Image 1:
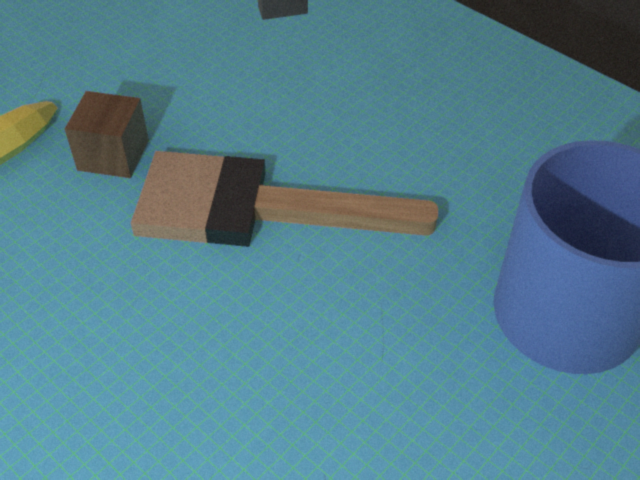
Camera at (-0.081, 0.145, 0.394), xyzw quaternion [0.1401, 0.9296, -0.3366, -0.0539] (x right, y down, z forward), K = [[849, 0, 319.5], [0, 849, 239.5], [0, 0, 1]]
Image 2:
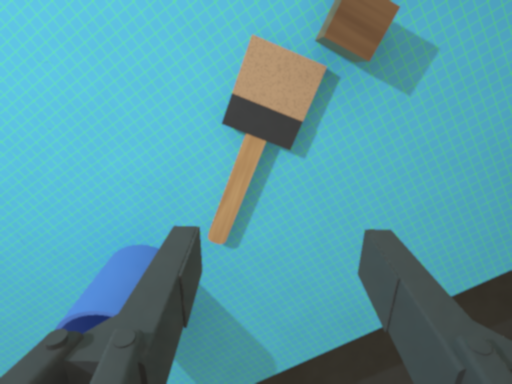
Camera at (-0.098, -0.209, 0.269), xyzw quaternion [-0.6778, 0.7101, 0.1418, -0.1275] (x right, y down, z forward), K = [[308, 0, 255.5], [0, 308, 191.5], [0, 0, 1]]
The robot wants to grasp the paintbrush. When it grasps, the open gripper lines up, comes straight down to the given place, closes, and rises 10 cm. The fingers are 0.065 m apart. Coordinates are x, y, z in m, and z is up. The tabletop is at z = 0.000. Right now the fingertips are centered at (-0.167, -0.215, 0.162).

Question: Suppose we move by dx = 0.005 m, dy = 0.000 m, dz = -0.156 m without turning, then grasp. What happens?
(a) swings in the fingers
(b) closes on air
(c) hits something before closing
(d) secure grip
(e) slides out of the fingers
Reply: d

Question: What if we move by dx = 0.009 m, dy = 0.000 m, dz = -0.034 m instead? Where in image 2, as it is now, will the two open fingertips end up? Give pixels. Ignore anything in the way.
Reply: (211, 196) and (341, 199)

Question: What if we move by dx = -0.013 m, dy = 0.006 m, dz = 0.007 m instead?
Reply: (187, 287) and (348, 290)

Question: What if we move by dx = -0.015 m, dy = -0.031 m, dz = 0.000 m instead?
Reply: (278, 277) and (432, 280)

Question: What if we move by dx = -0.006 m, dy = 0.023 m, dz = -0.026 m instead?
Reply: (165, 233) and (296, 235)
